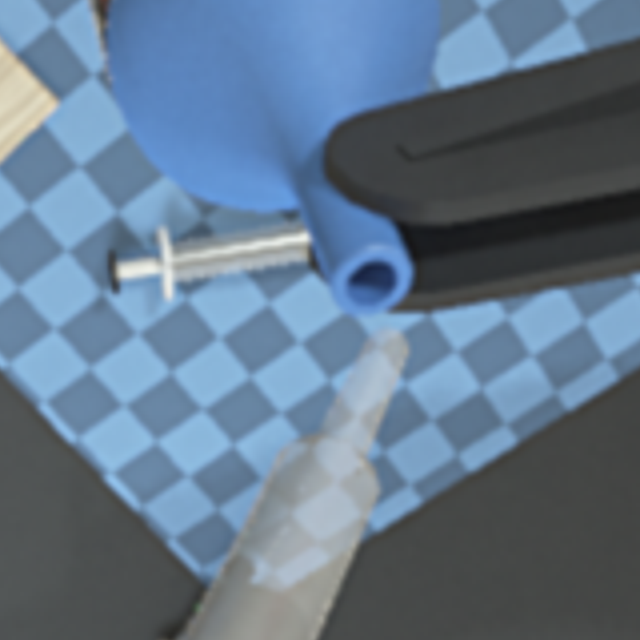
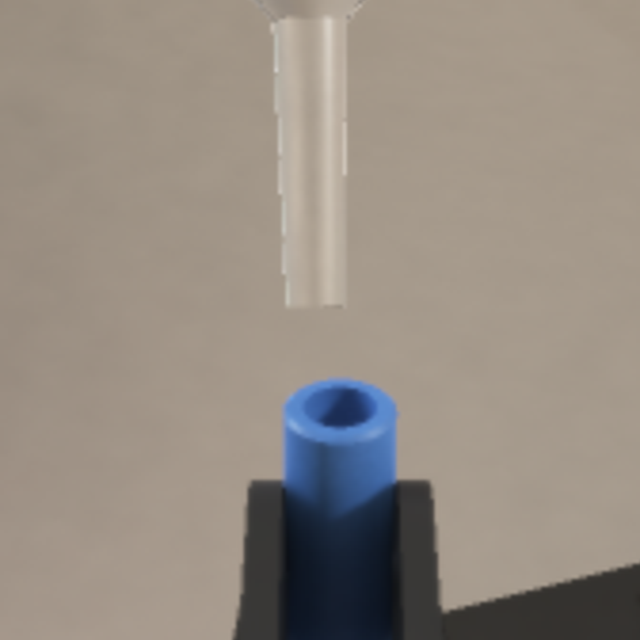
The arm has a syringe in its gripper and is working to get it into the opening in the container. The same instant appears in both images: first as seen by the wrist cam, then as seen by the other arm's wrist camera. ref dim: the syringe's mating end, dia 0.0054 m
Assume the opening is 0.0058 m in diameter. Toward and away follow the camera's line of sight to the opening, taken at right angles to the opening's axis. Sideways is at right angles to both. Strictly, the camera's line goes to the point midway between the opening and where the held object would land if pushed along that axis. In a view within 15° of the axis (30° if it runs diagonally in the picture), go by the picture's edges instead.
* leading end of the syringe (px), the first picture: (388, 346)
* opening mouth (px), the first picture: (371, 283)
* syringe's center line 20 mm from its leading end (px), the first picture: (335, 459)
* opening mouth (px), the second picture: (340, 407)
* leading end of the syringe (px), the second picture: (315, 306)
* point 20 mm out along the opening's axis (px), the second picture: (340, 167)
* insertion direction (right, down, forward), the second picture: [0.00, 0.82, 0.58]
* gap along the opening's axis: 9 mm
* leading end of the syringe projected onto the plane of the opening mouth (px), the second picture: (316, 406)
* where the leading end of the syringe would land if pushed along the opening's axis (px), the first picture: (368, 298)

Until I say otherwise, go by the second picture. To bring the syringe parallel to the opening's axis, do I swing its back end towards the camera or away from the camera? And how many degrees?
29° towards

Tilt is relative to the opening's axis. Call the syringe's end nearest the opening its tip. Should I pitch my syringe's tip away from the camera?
Yes.

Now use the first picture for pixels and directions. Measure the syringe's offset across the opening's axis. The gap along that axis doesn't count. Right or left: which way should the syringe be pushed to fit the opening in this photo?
It should be pushed to the right.

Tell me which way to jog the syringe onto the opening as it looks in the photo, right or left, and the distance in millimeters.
Right, 1 millimeter
